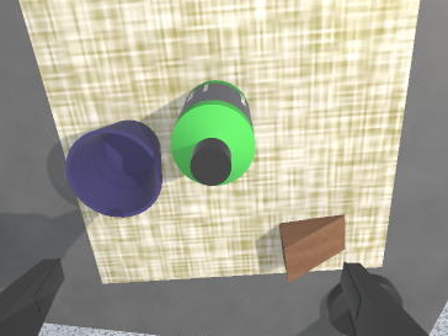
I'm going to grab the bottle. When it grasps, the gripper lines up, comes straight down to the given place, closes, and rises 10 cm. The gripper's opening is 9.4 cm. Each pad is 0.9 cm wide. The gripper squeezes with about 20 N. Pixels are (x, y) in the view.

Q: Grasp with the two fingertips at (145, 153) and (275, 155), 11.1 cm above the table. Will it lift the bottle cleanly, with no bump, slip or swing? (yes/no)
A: yes
